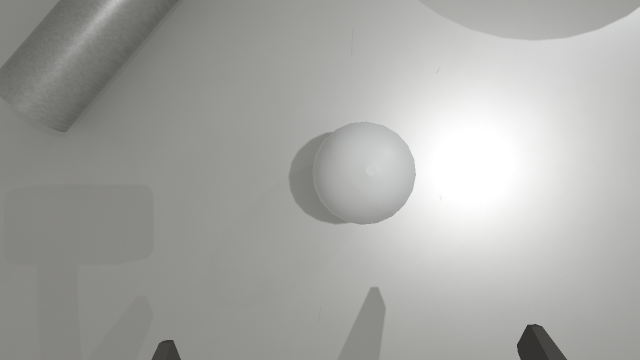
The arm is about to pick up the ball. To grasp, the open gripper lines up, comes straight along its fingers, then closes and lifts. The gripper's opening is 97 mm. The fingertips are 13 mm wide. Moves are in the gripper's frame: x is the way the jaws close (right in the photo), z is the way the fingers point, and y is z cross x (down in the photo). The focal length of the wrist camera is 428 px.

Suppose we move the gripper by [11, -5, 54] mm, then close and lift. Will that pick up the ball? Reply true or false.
false
